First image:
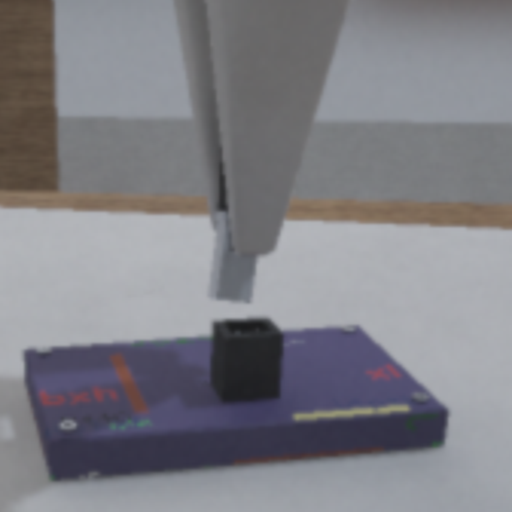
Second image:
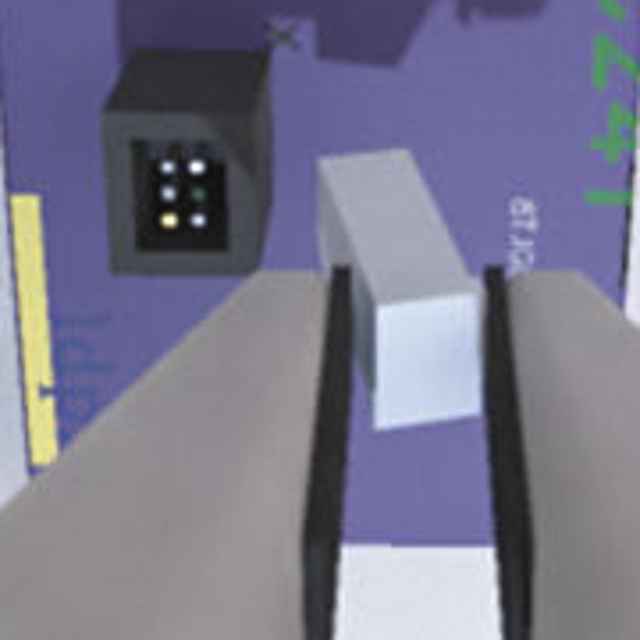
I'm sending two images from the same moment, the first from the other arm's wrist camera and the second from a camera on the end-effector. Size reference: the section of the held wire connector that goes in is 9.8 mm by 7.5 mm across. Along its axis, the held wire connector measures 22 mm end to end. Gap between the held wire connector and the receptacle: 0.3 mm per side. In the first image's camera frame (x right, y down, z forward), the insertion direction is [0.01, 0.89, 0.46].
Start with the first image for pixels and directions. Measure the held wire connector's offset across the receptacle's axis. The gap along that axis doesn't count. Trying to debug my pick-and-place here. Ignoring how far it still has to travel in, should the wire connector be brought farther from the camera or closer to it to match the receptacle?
Closer

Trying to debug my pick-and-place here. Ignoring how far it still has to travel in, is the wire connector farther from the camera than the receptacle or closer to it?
Farther

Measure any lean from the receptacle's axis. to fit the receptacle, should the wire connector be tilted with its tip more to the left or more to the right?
right

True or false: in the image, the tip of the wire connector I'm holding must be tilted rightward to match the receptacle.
True

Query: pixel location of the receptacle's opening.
(247, 327)

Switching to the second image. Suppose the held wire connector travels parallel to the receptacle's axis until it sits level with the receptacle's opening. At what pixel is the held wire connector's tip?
(362, 193)

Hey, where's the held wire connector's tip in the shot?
(361, 201)

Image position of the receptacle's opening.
(180, 196)

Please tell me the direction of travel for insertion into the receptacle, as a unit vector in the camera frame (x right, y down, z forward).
[0.00, -0.37, 0.93]

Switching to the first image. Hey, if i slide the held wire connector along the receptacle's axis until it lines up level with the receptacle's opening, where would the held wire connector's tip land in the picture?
(229, 307)

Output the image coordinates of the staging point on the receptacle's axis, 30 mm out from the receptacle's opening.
(253, 208)

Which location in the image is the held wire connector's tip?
(229, 300)

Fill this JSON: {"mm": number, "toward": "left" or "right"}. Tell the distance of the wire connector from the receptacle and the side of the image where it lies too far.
{"mm": 5.0, "toward": "left"}

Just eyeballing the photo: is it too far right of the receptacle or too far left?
It's too far left.

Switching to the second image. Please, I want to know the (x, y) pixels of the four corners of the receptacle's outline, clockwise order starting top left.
(130, 139), (226, 140), (229, 253), (135, 251)

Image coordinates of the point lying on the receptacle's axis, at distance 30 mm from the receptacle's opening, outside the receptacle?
(122, 367)

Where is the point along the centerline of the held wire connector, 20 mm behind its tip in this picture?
(422, 343)

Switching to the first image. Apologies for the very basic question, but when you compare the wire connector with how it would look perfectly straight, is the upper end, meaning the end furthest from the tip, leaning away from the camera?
Yes

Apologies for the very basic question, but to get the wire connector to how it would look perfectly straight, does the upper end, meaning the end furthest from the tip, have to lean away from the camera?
No
